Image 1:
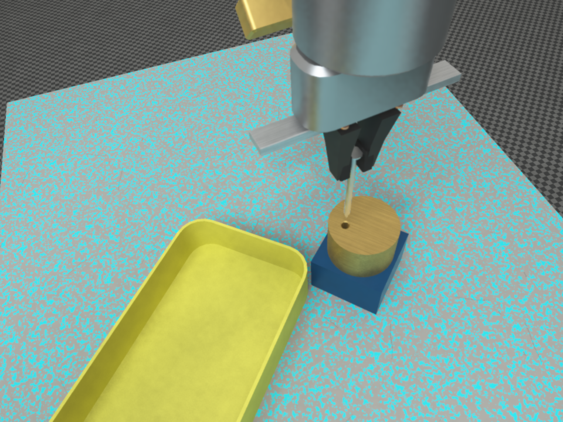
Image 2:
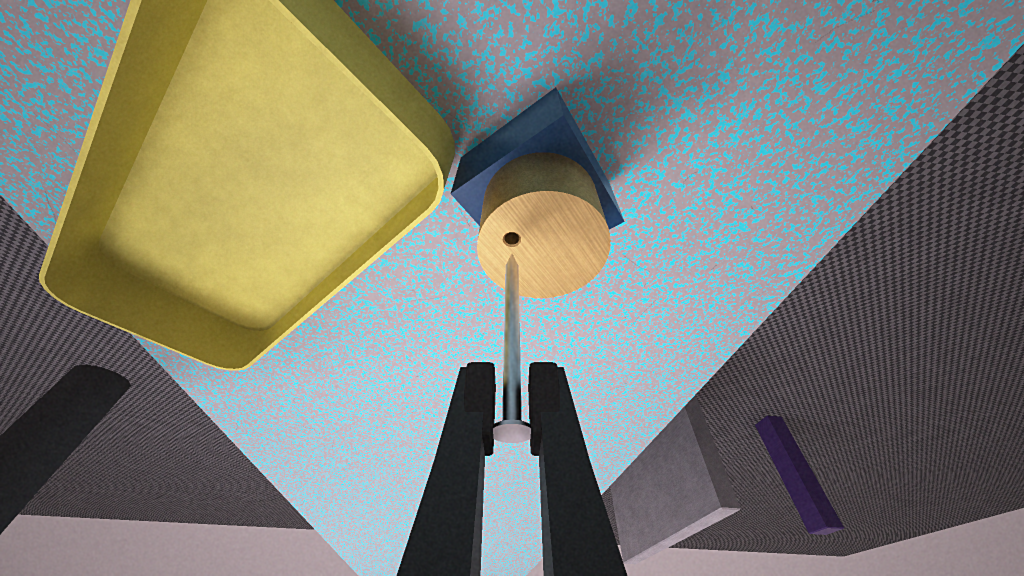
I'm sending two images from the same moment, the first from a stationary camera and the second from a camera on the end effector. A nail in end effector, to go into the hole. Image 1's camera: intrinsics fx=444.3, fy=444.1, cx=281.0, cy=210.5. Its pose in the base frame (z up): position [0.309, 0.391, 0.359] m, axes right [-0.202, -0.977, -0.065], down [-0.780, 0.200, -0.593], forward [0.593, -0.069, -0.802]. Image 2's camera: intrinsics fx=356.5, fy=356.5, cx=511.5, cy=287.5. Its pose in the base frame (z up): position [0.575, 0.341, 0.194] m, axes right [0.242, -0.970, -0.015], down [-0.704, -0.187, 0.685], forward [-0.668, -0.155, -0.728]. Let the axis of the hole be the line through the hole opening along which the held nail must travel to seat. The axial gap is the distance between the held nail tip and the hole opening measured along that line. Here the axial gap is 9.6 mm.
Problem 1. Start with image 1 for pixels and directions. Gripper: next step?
It's lined up and straight, so slide it straight in.
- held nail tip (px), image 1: (346, 217)
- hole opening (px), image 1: (345, 225)
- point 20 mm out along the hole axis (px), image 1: (346, 209)
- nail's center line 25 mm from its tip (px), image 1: (348, 197)
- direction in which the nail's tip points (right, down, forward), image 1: [0.05, 0.59, 0.80]
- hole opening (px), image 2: (511, 239)
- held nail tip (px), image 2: (512, 254)
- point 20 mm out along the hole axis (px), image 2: (511, 271)
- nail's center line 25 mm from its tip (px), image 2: (512, 301)
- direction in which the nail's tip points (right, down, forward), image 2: [0.00, -0.69, 0.72]
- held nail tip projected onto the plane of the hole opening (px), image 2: (512, 239)
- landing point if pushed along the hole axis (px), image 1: (345, 225)
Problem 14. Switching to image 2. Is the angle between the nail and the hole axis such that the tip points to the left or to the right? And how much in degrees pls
left, 1 degree
